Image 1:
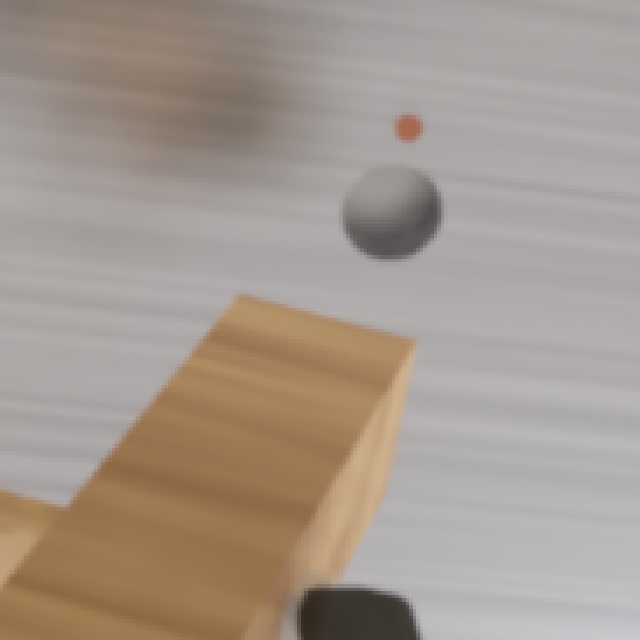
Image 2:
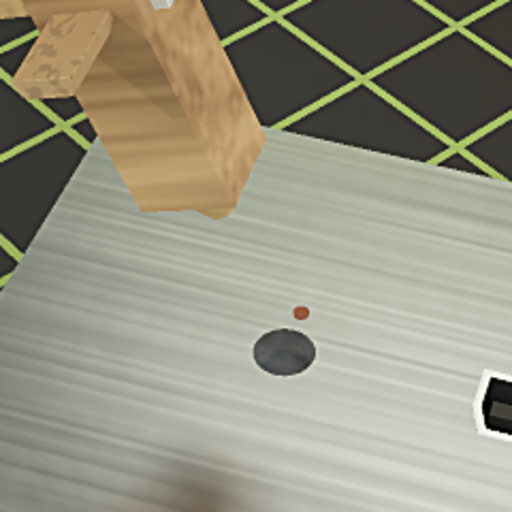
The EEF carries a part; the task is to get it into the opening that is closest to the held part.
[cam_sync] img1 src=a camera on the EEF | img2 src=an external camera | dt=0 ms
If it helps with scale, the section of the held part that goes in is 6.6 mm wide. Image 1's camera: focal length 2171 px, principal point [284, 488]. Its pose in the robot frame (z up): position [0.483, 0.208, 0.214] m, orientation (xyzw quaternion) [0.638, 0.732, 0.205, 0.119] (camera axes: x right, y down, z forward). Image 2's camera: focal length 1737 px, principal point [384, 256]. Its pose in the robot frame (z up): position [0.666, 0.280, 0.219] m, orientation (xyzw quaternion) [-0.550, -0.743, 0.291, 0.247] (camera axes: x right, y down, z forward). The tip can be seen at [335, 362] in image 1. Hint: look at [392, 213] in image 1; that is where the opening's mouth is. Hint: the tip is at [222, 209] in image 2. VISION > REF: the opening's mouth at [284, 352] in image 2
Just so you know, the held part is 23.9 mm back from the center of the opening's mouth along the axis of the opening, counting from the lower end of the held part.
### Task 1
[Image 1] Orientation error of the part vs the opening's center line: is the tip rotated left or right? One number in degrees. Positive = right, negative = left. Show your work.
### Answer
Tip at [335, 362]
30 mm back along its center line: [188, 585]
If it were straight, that would be at [397, 593]
The difference has a component of 196.7 px left
At about 19.13 px/mm, that's 196.7 / 19.13 = 10.3 mm
Its tail end leans asin(10.3 / 30) = 20° that way, so its tip points right
Final answer: +20
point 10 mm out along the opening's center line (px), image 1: [411, 261]
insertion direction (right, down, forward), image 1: [-0.09, -0.45, 0.89]
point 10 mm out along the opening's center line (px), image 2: [284, 294]
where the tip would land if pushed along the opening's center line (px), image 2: [225, 353]
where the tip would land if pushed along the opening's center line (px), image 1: [300, 233]
